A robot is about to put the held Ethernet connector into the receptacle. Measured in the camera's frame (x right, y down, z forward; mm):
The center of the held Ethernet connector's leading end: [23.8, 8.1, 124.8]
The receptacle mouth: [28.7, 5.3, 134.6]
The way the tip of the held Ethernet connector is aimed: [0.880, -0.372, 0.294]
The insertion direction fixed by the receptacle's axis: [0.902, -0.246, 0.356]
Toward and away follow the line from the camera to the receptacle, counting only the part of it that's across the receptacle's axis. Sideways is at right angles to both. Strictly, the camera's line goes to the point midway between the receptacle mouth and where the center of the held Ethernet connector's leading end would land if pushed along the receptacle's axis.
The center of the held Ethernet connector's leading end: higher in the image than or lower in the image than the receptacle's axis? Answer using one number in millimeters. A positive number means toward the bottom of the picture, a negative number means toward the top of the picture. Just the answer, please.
2.2

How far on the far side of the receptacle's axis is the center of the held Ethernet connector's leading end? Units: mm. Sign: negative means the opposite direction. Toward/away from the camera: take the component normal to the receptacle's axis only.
-7.1

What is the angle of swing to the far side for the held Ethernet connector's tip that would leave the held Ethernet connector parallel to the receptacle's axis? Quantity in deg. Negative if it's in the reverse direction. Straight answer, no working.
4

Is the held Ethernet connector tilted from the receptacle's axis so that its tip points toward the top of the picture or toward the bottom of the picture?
Up
